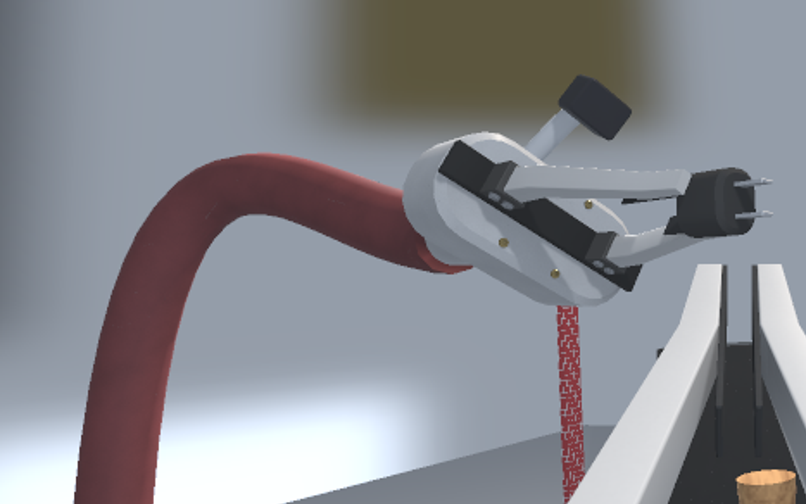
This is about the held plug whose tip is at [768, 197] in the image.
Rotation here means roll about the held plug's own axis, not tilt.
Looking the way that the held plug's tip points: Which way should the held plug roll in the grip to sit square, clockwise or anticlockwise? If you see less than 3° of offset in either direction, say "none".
anticlockwise

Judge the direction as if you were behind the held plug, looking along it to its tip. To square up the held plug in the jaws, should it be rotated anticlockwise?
yes

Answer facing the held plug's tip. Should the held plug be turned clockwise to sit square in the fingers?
yes

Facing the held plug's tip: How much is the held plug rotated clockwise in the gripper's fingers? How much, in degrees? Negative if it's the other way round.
-29
